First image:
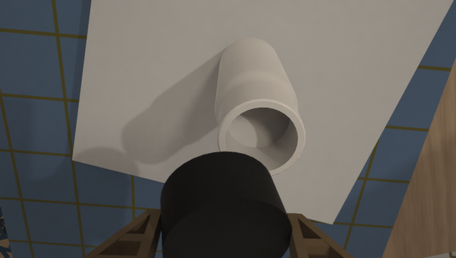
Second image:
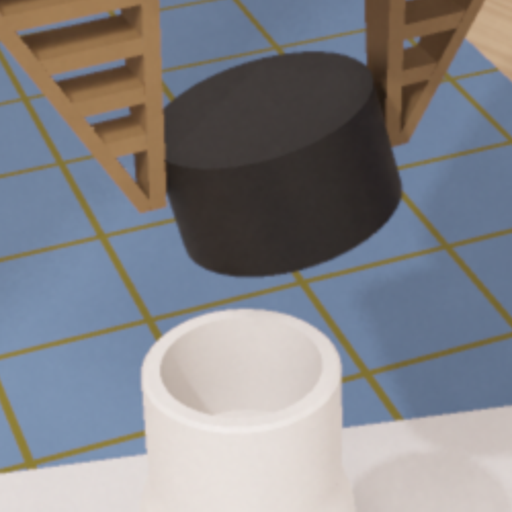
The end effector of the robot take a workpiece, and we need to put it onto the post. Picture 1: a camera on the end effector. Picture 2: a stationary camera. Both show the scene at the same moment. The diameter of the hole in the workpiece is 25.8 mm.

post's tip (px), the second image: [241, 365]
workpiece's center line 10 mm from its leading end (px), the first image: [224, 226]
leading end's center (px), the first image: [217, 195]
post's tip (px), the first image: [261, 141]
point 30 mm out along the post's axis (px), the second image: [232, 155]
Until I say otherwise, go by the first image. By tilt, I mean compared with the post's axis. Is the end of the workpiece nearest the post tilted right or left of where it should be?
left
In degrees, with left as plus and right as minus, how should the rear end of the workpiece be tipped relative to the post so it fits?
+11°
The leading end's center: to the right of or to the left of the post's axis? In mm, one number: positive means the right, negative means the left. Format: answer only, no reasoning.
-12.0
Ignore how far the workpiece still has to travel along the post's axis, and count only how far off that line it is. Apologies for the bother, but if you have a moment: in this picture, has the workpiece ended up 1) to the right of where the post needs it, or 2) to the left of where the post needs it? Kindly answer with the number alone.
2
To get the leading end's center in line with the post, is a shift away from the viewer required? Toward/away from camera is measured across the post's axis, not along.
no
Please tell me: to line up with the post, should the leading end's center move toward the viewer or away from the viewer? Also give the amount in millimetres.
7.7 mm toward
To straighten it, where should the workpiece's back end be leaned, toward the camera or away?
It should be leaned toward the camera.
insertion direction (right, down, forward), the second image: [0.02, 0.89, 0.46]
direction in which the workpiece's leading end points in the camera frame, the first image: [-0.18, -0.56, 0.81]
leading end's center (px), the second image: [293, 214]
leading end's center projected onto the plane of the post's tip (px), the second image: [295, 304]
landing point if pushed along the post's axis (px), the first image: [219, 166]
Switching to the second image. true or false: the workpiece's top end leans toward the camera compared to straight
false
